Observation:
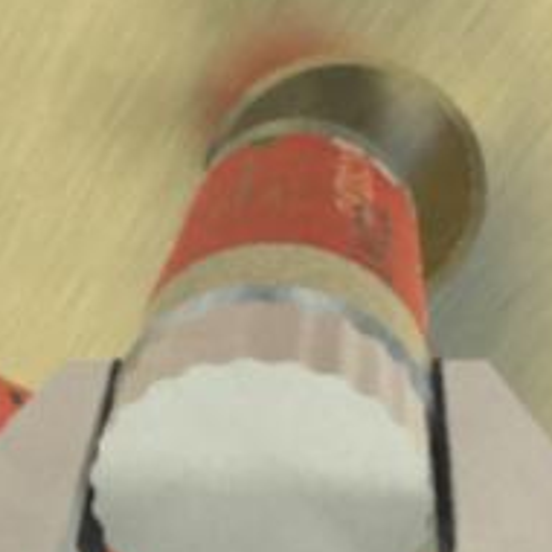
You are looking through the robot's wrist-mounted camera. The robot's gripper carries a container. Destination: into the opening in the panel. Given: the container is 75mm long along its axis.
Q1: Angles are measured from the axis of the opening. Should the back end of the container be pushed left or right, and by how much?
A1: Right, 3°

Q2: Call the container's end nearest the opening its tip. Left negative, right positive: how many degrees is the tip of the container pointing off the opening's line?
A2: 3°

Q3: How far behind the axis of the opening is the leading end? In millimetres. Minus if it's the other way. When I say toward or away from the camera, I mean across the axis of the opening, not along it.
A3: +2.9

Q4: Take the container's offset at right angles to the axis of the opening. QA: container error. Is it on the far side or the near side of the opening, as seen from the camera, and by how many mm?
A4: Far side, 2.9 mm
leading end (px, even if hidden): (304, 225)
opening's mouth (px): (344, 200)
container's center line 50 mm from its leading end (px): (281, 381)
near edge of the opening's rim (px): (344, 66)
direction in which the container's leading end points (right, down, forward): [0.02, -0.54, 0.84]
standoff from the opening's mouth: 3.6 mm
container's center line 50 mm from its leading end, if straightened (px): (300, 384)
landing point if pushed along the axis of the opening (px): (305, 217)
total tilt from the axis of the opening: 3°
